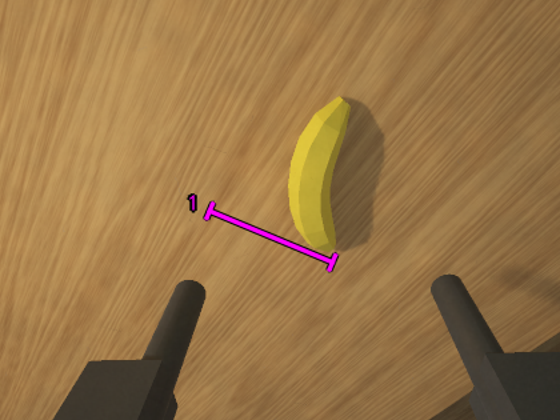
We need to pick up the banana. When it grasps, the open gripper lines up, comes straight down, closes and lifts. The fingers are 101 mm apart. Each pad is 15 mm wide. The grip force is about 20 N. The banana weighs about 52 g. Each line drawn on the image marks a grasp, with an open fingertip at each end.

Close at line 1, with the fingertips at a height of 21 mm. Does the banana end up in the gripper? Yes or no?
No
